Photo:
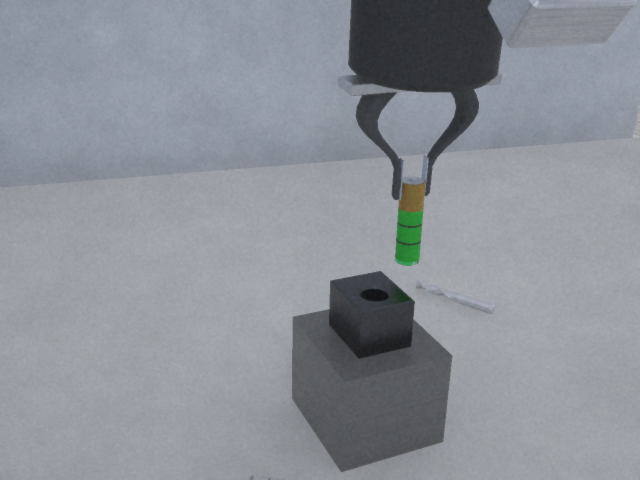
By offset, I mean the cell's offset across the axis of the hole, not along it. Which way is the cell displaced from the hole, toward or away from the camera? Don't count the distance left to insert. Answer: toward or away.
away
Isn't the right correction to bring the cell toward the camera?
Yes
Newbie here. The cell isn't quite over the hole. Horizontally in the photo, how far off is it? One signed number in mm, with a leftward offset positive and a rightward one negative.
-17 mm
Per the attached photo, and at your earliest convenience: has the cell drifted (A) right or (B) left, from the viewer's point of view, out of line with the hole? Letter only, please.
A
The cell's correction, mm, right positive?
-17 mm
